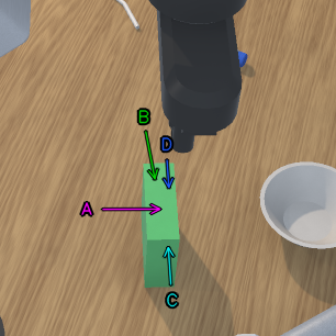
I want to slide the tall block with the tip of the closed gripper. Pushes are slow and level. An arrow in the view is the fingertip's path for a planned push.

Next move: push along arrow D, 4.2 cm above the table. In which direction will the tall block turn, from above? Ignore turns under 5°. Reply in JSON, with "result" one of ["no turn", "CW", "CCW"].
{"result": "no turn"}
